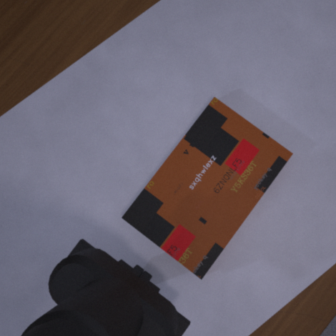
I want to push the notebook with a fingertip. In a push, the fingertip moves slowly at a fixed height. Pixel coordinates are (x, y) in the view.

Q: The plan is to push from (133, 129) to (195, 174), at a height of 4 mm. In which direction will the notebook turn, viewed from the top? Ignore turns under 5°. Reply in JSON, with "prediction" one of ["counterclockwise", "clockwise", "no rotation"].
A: {"prediction": "no rotation"}
